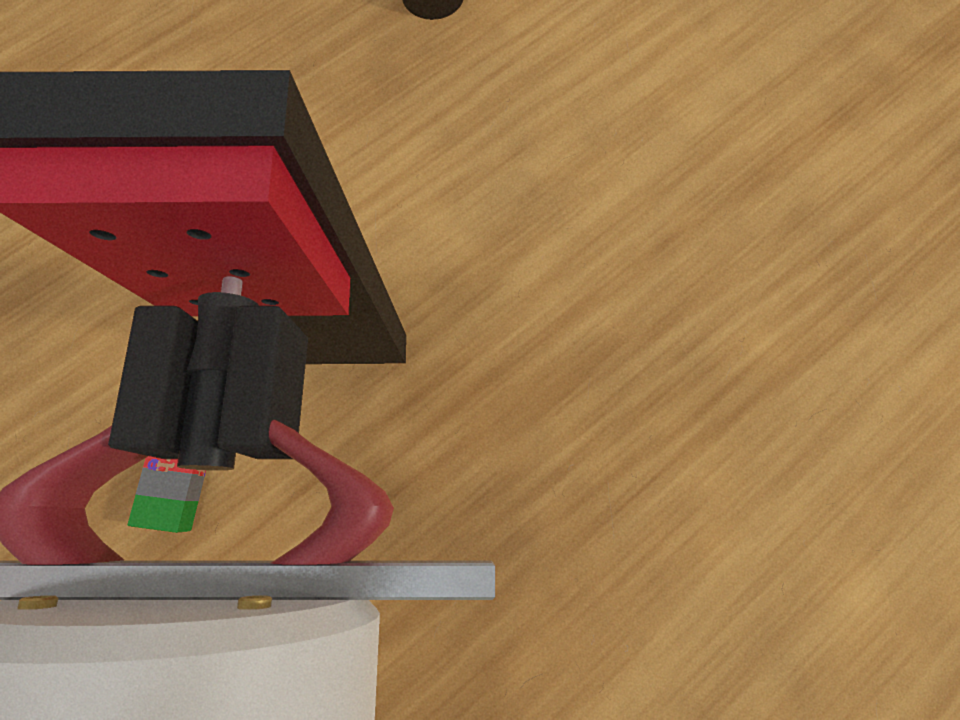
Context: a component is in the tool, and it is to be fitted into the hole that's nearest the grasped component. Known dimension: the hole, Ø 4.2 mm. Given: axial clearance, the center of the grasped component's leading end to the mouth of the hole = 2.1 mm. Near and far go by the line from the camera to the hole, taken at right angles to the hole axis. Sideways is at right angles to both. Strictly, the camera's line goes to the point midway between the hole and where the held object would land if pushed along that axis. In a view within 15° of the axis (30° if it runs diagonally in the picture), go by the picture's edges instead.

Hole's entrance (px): [239, 273]
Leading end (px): [232, 280]
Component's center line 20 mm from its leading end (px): [219, 371]
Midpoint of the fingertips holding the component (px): [228, 322]
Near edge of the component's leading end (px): [233, 276]
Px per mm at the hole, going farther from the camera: 1.7
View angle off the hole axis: 68.4°
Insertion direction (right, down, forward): [-0.01, -0.97, 0.25]
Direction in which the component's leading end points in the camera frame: [0.00, -0.96, 0.29]
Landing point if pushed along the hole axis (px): [233, 271]

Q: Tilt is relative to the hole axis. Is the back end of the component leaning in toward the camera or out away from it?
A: toward

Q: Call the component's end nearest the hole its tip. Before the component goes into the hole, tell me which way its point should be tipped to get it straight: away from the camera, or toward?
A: Toward

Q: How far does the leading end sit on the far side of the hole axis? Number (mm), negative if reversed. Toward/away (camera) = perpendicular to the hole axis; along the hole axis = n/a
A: -0.5

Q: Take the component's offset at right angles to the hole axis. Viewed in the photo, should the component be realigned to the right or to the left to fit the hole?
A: Right

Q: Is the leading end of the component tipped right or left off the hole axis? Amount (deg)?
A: 1.5° right
